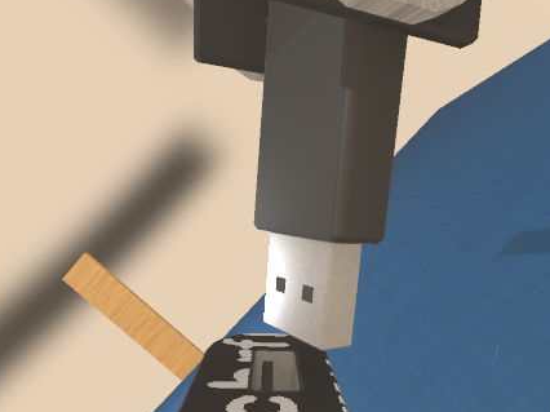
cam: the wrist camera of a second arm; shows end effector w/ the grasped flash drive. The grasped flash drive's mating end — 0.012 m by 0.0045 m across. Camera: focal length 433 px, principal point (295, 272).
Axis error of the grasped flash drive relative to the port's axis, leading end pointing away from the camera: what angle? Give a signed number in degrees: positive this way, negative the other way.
0.1

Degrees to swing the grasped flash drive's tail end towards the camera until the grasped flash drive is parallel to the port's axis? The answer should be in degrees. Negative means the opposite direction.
-0.1

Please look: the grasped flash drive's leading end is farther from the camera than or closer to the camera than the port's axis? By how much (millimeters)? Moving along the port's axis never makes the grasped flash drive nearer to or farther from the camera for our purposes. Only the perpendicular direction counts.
farther, 1.5 mm

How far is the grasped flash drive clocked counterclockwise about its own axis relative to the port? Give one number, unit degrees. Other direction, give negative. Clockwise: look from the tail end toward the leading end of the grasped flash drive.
33.6

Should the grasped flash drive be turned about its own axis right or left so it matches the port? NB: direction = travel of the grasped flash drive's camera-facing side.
left

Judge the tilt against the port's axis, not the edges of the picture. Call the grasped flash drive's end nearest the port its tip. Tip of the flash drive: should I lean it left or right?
Right.

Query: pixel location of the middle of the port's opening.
(275, 368)

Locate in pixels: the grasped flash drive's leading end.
(304, 334)

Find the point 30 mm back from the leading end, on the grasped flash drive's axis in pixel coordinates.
(328, 74)

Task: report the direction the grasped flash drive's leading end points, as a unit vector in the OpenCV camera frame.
[-0.08, 0.98, 0.15]

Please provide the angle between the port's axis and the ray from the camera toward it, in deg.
68.8 degrees

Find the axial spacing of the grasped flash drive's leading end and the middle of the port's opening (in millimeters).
4.0 mm

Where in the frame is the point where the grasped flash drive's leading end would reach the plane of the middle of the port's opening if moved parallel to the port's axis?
(302, 365)

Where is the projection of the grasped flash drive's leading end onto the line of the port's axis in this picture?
(276, 336)
